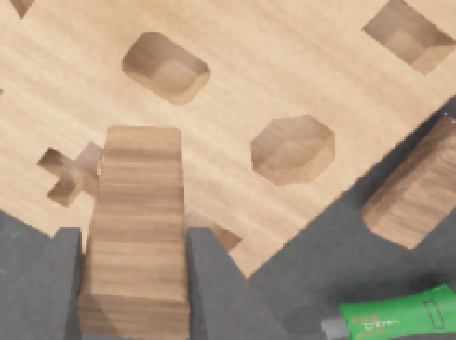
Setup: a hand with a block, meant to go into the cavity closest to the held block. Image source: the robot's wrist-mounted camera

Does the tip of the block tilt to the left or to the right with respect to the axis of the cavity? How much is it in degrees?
Right, 4 degrees
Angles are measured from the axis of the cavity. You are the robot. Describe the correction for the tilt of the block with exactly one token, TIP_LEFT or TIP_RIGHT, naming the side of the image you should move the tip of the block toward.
TIP_LEFT
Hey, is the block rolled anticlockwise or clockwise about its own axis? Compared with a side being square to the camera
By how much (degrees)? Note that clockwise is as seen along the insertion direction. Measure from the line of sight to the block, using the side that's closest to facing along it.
Anticlockwise, 3 degrees
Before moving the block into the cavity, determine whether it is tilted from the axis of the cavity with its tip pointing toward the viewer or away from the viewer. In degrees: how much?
Toward, 2 degrees
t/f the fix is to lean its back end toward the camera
true
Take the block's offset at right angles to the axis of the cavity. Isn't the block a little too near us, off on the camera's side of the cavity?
No
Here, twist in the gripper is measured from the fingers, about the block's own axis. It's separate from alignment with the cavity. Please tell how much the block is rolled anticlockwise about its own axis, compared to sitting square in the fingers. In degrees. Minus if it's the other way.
0
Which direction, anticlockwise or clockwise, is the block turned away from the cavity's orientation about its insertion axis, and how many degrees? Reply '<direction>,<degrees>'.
anticlockwise,36
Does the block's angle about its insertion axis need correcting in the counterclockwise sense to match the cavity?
No.
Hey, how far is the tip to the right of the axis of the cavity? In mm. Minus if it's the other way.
-7.5
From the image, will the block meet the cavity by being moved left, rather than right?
No
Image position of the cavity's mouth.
[166, 69]
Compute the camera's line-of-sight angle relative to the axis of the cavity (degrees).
27 degrees
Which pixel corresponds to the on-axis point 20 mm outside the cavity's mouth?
[172, 108]
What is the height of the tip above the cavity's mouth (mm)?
16.1 mm
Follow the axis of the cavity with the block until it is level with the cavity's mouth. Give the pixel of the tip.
[142, 108]
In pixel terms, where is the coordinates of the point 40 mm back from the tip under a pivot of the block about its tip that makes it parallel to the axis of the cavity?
[150, 286]
